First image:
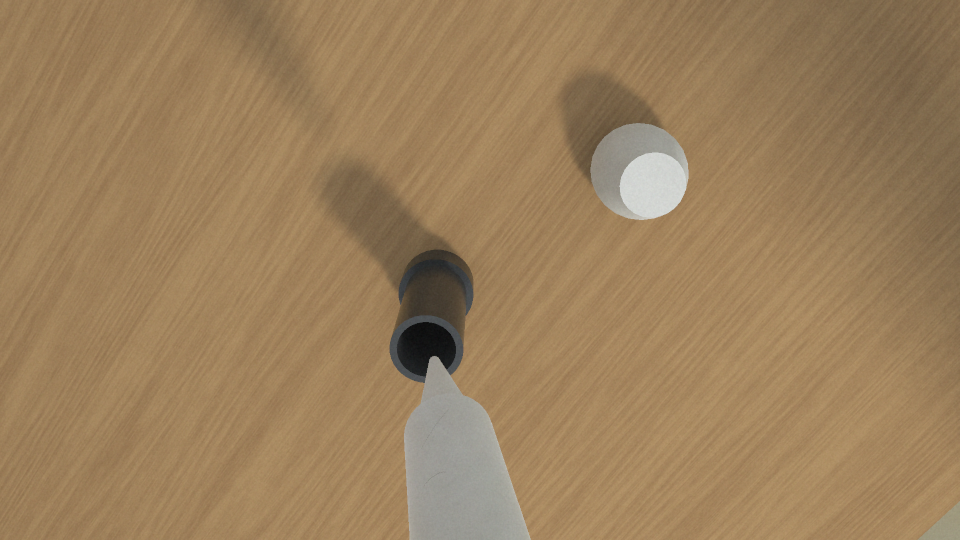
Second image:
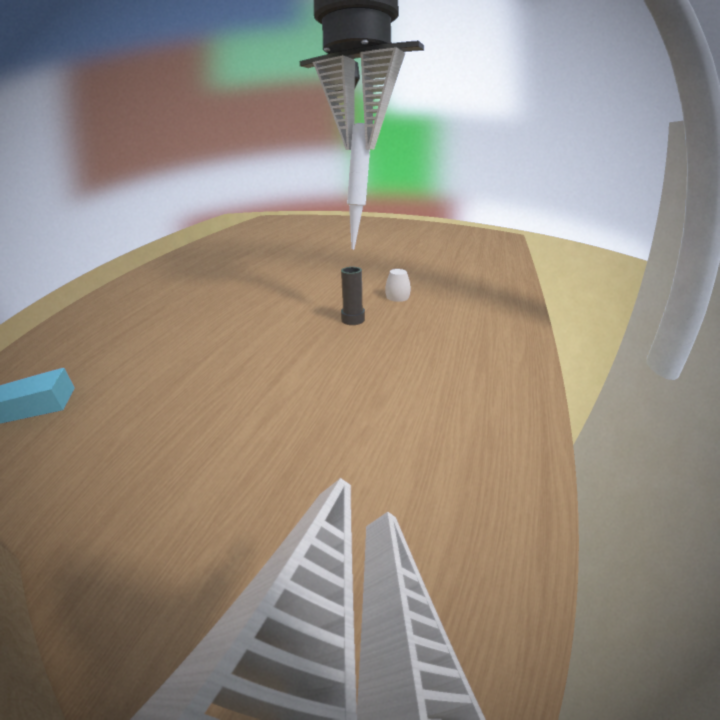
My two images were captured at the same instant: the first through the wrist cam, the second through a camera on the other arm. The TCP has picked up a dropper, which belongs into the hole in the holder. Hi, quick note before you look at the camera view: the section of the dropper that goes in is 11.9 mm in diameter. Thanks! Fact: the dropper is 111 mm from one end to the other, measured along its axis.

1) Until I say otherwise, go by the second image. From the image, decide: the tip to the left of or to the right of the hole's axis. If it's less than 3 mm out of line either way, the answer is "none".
none
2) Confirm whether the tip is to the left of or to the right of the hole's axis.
right
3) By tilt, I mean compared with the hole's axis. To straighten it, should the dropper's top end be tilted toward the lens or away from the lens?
Toward the lens, 7.4 degrees.
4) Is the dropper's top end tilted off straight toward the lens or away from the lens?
Away from the lens, 7.4 degrees.
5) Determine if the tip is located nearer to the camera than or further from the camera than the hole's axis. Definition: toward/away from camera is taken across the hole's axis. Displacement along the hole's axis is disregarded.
further
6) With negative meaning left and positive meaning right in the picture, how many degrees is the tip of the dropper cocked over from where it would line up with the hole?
-5.7°
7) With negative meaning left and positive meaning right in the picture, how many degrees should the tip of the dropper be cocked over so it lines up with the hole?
5.7°
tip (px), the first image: [434, 361]
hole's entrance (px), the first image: [426, 349]
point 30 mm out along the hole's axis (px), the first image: [416, 407]
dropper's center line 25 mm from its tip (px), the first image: [442, 402]
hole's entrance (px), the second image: [351, 269]
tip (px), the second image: [352, 249]
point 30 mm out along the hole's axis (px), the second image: [350, 237]
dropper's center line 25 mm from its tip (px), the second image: [354, 221]
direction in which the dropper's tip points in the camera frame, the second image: [-0.07, 0.89, 0.45]
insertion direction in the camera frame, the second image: [0.02, 0.82, 0.57]
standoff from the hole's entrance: 0.0177 m
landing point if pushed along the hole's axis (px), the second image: [353, 267]
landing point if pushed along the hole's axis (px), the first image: [438, 330]
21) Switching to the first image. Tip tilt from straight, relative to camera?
7.1° away from the camera.
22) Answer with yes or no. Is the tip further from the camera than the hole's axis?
no
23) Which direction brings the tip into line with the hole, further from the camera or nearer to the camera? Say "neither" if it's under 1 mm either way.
further
